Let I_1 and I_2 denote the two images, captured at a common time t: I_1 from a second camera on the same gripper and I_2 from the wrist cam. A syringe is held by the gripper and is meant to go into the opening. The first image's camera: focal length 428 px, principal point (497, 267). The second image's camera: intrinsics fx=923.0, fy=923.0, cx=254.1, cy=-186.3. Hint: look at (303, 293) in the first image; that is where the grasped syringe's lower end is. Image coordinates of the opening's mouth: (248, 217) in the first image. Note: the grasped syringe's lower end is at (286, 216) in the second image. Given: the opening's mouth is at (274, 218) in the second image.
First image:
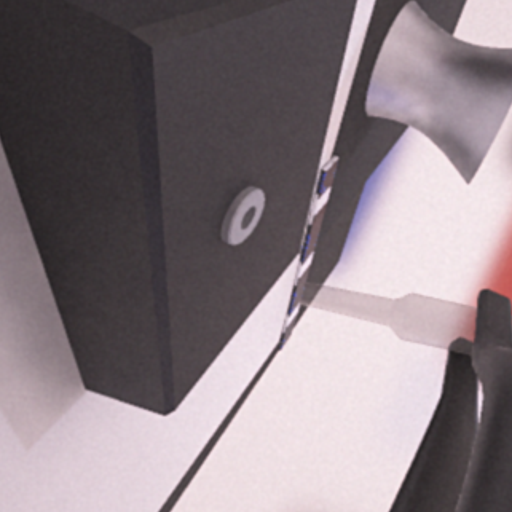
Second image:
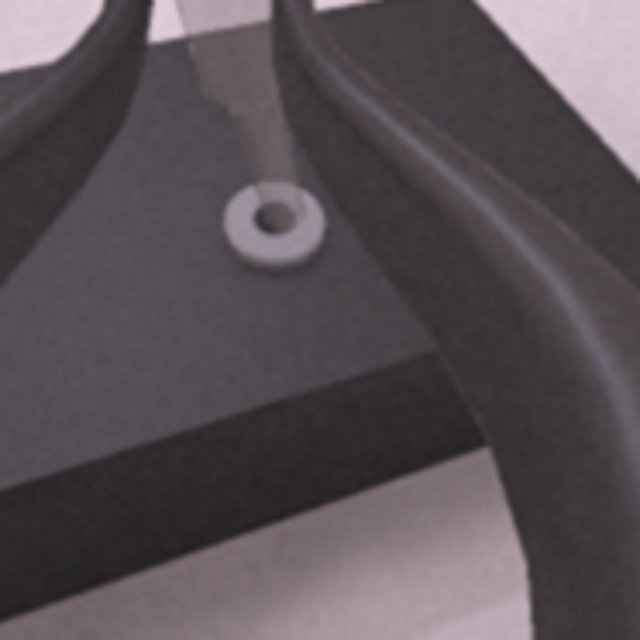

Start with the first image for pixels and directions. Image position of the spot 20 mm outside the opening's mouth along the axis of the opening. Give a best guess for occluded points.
(330, 254)
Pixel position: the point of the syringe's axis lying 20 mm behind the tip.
(399, 314)
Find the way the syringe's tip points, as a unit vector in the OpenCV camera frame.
[-0.97, -0.23, -0.11]
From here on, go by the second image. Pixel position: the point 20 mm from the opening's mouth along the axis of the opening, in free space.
(277, 110)
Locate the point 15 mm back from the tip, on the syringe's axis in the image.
(259, 119)
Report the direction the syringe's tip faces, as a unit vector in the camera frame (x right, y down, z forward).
[0.21, 0.89, 0.41]
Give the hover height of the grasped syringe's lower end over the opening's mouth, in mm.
21 mm
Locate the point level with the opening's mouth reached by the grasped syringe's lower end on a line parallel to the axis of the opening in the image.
(282, 339)
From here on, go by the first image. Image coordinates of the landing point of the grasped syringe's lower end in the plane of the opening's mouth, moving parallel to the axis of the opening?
(197, 249)
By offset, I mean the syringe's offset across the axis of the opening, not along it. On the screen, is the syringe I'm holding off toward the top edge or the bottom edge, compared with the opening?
bottom
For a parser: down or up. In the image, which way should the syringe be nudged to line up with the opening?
up
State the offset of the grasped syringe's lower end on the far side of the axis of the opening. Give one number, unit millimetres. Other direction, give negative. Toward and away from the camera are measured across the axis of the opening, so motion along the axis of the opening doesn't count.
-16
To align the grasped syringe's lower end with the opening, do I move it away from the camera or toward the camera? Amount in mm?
Away, 16 mm
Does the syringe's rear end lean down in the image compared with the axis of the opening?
No
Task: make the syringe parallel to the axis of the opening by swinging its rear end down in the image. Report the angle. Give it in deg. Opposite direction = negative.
+11
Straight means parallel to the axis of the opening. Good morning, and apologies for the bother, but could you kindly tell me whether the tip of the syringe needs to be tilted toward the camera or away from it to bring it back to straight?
Toward
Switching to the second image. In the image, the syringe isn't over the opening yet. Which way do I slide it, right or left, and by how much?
Left, 2 mm
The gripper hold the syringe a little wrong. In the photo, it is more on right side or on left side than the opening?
Right side
